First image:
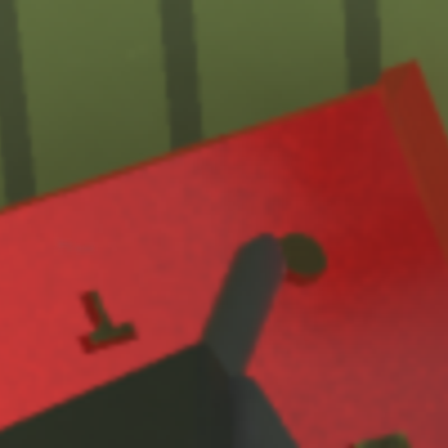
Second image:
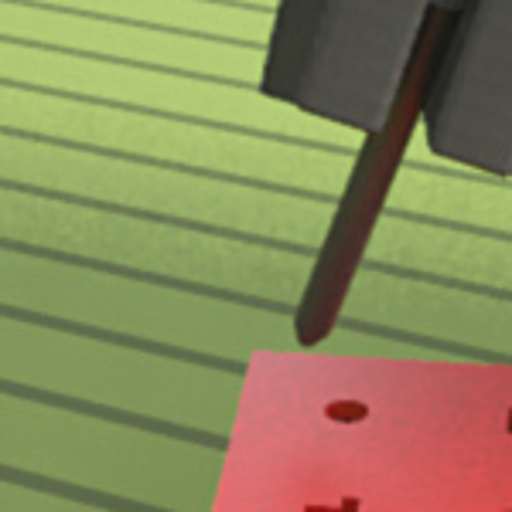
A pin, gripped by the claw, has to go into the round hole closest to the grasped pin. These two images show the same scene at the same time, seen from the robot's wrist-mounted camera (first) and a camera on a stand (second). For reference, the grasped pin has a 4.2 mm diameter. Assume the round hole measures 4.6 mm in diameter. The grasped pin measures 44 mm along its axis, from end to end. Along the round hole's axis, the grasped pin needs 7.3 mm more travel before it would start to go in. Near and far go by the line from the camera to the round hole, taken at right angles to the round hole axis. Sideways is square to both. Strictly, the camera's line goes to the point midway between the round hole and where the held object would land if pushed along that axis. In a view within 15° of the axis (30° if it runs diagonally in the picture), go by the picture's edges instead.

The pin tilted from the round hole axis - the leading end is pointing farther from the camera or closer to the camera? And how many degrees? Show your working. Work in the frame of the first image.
If it were straight, the pin would be seen about 26° from end-on
It's seen about 46° from end-on
Its back end leans 46 - 26 = 20° farther from the camera, so its leading end points closer to the camera
So: 20 degrees closer
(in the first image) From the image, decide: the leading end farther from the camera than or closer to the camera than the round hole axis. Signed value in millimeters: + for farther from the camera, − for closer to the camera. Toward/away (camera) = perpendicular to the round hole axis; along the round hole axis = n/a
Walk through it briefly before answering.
The first image: leading end at (268, 241), round hole at (298, 259)
The second image: leading end at (305, 341), round hole at (346, 411)
Let g be the gap along the axis, d the offset away from the first image's camera, and s the offset to the right in the first image
s ≈ -2.7 mm
In the first image it looks -0.1 mm out along the axis: 0.44 g + 0.9 d + 0.02 s = -0.1
In the second image it looks 7.0 mm out along the axis: 0.85 g - 0.43 d + 0.3 s = 7.0
Solving: g = 7.3 mm, d = -3.6 mm
So: -3.6
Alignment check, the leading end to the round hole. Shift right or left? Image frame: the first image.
right
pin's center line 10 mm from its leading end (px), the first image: (231, 332)
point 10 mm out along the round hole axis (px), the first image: (269, 310)
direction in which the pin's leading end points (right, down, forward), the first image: [0.31, -0.67, 0.67]
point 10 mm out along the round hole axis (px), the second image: (348, 326)
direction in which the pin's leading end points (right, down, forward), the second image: [-0.30, 0.76, 0.58]
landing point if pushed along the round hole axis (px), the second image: (304, 403)
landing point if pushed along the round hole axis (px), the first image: (290, 206)
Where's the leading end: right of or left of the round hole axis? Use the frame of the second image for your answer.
left
